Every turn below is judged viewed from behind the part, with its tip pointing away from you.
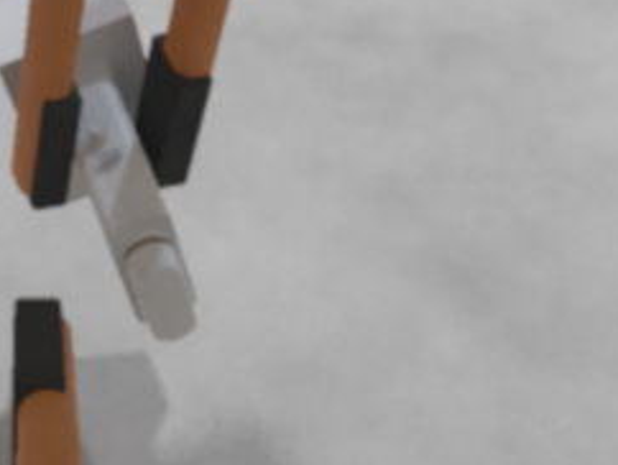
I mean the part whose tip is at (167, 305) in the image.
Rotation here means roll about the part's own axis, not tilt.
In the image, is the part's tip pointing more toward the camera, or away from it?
Toward
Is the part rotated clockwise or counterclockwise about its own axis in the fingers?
Clockwise
